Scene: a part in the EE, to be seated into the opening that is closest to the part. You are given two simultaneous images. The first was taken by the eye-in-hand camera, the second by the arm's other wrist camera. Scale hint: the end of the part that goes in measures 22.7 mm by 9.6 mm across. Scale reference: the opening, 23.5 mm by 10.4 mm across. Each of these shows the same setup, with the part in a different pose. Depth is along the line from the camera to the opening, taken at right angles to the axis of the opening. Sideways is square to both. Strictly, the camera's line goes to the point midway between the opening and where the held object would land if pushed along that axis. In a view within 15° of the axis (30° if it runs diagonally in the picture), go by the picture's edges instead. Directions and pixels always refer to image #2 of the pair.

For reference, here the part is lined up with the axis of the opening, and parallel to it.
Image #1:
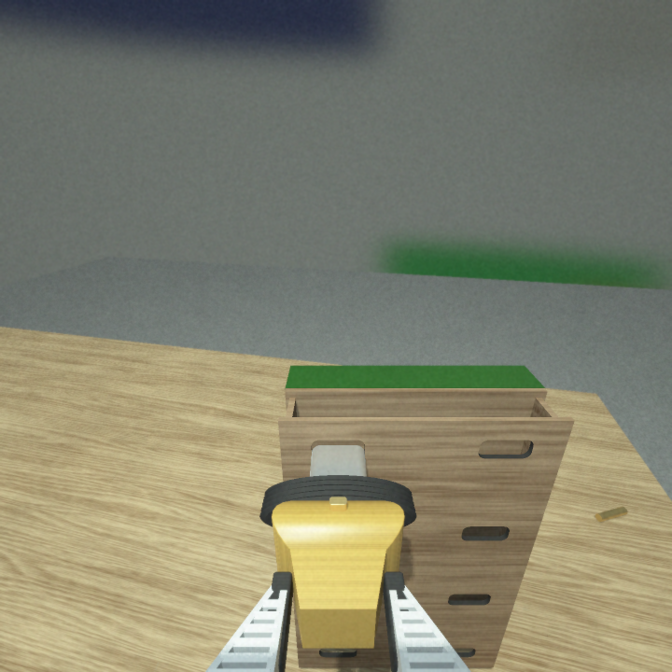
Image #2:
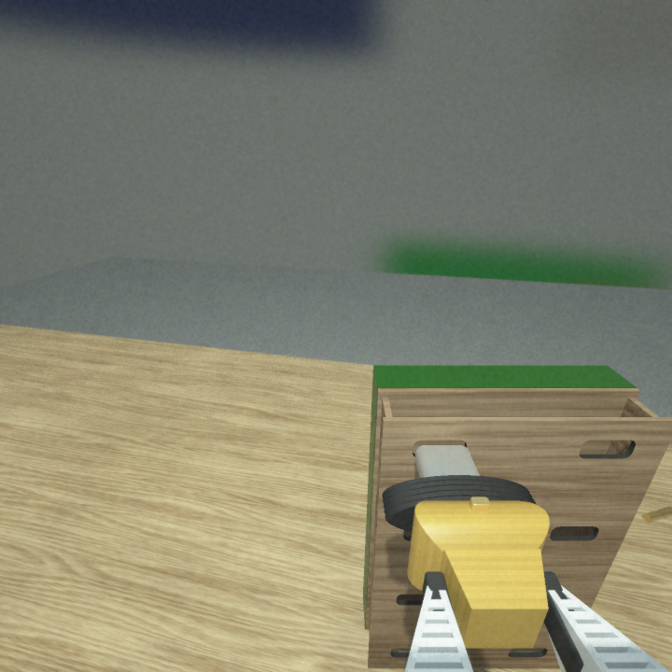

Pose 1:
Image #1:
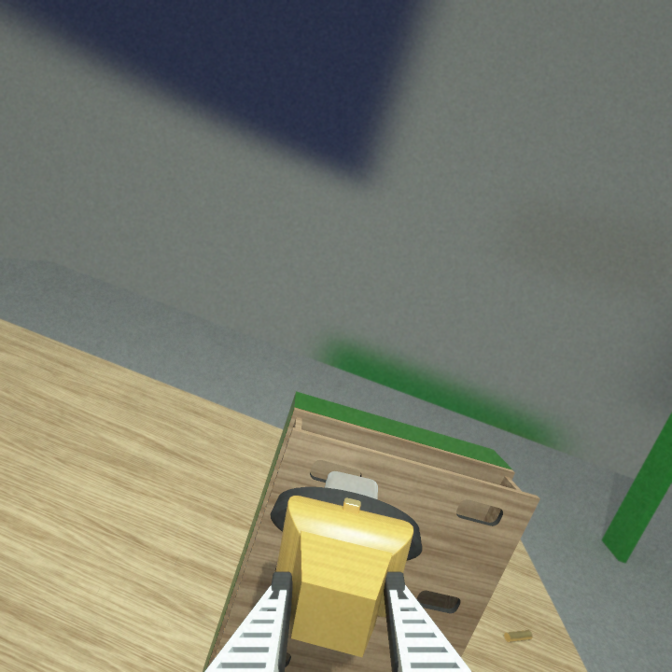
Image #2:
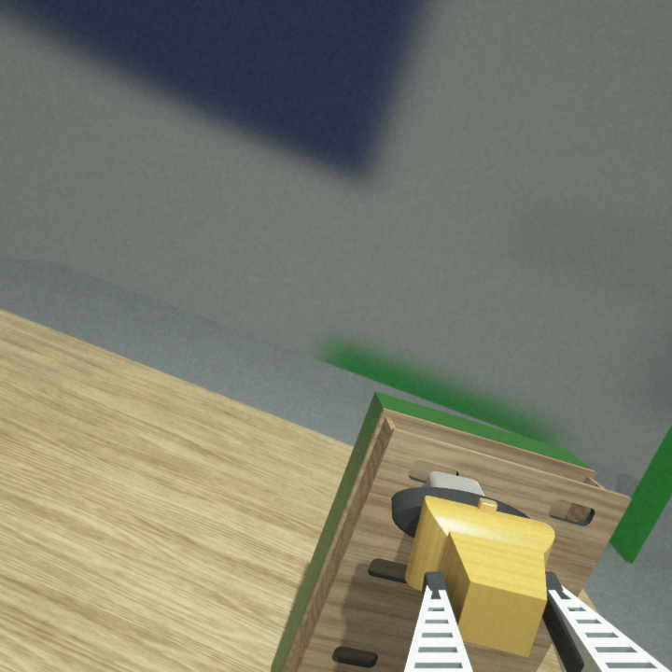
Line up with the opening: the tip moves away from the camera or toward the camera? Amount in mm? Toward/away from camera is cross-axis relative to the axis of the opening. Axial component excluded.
Toward, 5 mm
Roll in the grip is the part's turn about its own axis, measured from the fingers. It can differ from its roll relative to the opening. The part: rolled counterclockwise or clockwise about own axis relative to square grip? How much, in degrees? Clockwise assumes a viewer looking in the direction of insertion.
Clockwise, 10.5 degrees
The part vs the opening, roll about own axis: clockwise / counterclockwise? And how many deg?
Counterclockwise, 8.5 degrees
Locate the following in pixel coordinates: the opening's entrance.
(433, 474)
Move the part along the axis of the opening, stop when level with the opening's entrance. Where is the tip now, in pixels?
(447, 477)
